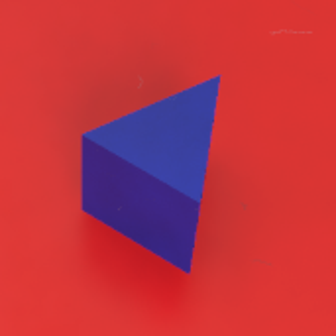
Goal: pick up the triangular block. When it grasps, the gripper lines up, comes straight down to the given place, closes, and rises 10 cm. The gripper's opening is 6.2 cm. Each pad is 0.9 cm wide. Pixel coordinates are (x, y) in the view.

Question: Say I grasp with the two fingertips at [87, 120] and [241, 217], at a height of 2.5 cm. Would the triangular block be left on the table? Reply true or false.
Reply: false
